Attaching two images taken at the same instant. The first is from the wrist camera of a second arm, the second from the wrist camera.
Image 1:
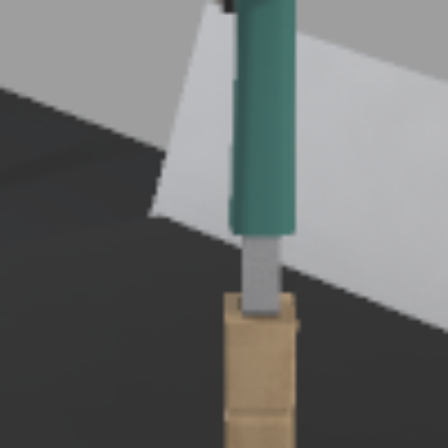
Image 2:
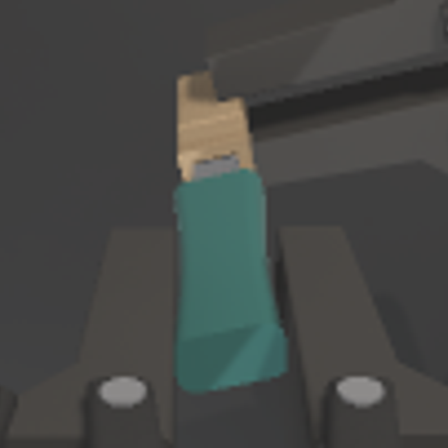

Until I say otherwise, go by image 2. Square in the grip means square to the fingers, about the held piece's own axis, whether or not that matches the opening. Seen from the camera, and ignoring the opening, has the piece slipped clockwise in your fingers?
No

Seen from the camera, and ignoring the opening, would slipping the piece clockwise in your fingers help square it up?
Yes
